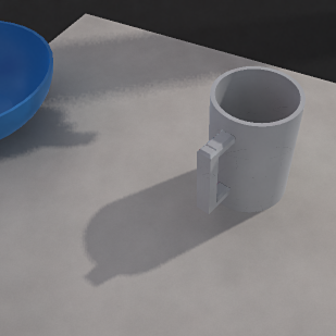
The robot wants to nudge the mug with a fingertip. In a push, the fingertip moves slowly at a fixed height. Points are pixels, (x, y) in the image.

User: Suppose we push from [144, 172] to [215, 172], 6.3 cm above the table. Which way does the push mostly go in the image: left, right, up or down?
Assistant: right

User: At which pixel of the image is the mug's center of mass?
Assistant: [246, 151]

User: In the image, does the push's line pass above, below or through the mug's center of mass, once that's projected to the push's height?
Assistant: Below it

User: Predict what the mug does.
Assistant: It slides, and turns counterclockwise by about 20° (seen from above).
